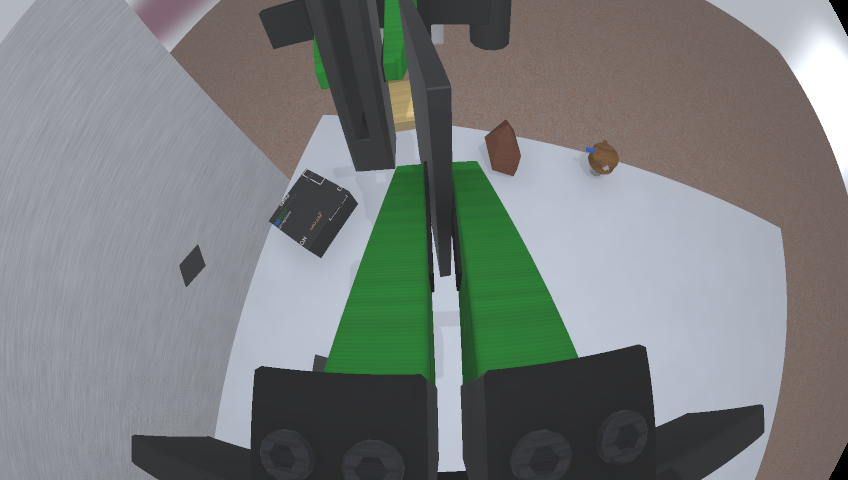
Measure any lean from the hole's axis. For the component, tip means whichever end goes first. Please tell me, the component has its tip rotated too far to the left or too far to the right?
Too far to the left.

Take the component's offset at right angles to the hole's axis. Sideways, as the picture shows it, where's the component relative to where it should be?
Too far right

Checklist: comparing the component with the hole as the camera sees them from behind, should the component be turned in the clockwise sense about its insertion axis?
Yes

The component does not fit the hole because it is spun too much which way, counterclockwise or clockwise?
counterclockwise

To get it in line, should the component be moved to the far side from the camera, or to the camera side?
To the camera side, 3.9 mm.

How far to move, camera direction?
3.9 mm toward the camera.

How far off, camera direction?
3.9 mm too far from the camera.
